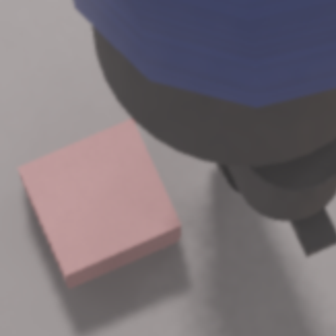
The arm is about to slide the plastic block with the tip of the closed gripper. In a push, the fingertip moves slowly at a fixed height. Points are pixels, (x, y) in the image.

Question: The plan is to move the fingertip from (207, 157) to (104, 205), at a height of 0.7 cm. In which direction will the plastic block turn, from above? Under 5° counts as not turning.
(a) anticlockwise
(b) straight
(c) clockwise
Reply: b
